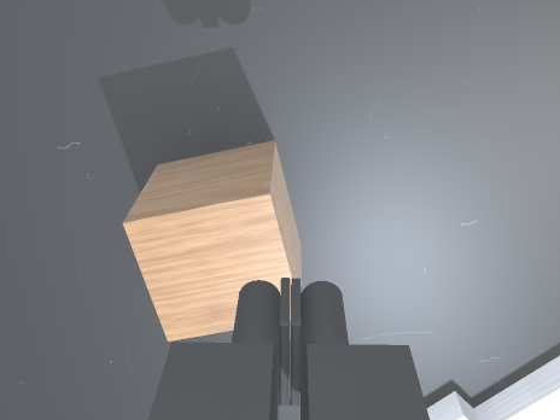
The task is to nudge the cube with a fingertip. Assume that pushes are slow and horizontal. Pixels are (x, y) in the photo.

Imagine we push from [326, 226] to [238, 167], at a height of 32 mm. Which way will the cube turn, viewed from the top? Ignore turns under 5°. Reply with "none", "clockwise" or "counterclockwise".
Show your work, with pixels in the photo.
In the photo, it goes mostly left.
The center of mass is at [224, 235]. Projected to the push's height, it's at [221, 246].
The push's line passes above the center of mass.
Pushing left, above the center of mass, turns it counterclockwise.
Answer: counterclockwise
